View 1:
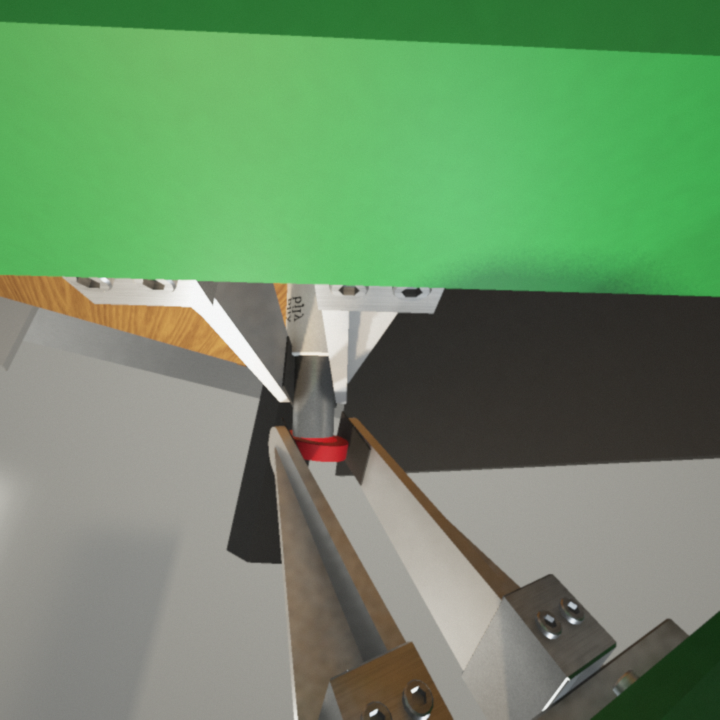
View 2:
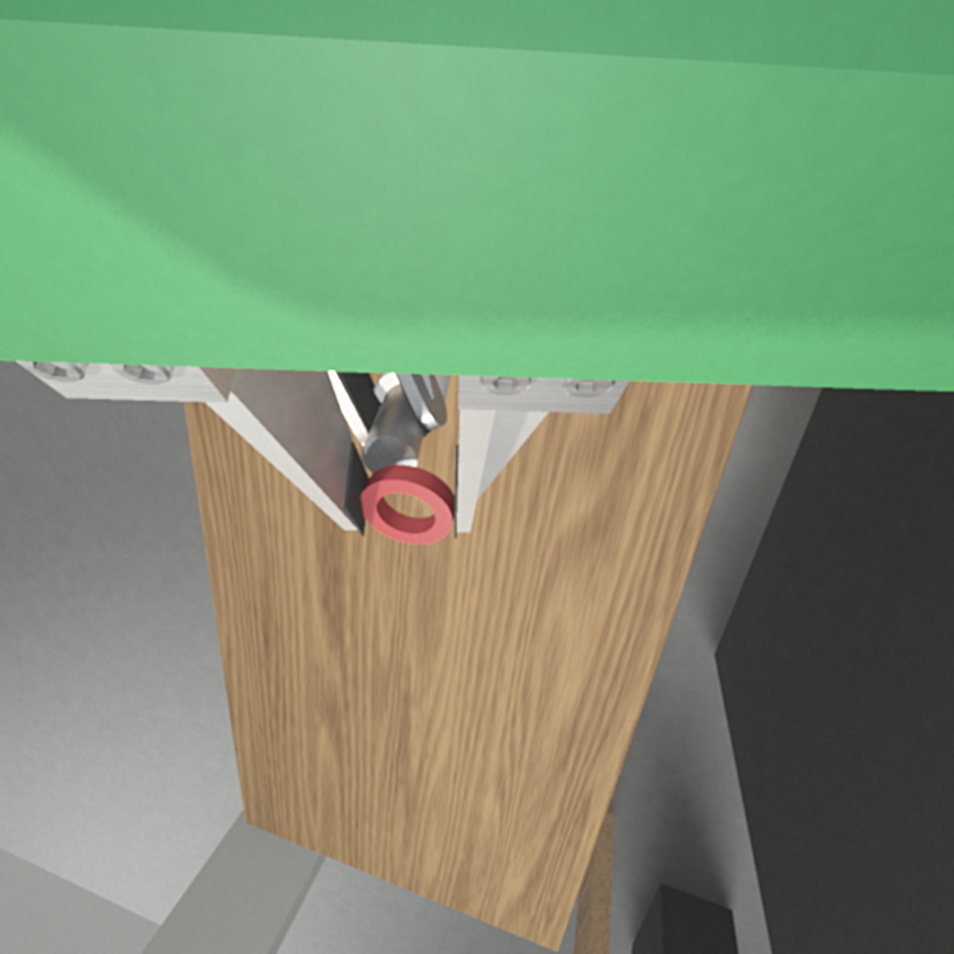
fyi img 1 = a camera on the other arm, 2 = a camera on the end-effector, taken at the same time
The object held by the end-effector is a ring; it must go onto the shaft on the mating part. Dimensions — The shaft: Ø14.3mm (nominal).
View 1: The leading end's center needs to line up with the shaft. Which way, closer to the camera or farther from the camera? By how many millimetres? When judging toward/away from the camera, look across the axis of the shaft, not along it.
12.2 mm closer
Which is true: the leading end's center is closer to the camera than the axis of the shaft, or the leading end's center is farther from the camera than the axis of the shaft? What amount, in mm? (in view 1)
12.2 mm farther
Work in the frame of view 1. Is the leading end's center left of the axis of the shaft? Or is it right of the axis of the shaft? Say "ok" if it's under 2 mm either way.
ok
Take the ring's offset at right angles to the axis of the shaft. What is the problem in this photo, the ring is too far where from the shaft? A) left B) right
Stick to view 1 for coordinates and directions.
B
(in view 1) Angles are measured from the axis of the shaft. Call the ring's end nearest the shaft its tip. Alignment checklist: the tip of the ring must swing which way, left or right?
left
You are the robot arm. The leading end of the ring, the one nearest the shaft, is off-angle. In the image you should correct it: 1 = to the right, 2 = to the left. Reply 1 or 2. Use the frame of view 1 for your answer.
2
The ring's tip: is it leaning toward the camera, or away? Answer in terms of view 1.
toward
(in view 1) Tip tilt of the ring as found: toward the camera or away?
As found, the tip is tilted 3.4° toward the camera.
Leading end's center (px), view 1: (316, 437)
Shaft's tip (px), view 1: (313, 435)
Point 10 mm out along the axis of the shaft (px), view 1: (312, 464)
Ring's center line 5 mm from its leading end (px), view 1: (314, 450)
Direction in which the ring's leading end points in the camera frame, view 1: [0.17, -0.99, 0.03]
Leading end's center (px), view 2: (411, 497)
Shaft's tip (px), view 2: (389, 458)
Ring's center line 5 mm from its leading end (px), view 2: (406, 511)
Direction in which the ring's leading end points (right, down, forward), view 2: [0.17, -0.68, 0.71]
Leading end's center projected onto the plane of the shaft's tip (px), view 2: (413, 492)
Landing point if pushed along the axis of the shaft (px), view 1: (316, 431)
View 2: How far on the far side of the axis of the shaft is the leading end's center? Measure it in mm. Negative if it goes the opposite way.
8.8
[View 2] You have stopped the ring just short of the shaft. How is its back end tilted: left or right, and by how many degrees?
Left, 4.2°
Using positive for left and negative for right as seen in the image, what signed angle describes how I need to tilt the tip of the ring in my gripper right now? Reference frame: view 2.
4.2°
